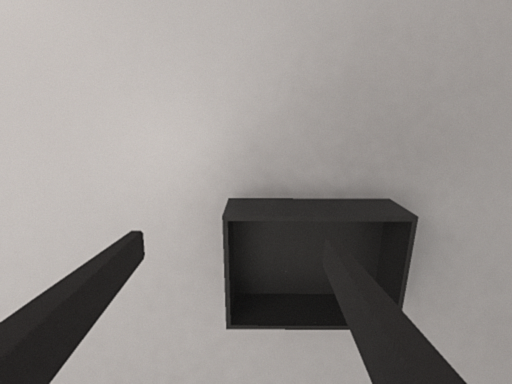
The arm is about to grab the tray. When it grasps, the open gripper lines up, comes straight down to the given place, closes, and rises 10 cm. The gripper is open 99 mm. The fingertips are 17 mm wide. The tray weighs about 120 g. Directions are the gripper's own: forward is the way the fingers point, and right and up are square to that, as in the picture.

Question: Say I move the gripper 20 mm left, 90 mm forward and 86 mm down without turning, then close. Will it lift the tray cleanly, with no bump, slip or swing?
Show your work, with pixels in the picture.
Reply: Open fingertips: (167, 282) and (270, 286)
Their height above the table: 14 mm
Way in: clear.
The fingers overlap it by 33 mm from their tips.
Width at the pads: 3 mm
Once gripped, the pads press on it head-on.
Weight: about 120 g
Center of mass: (309, 257), 78 mm horizontally from the middle of where it's gripped
The pads can hold that.
Answer: Yes
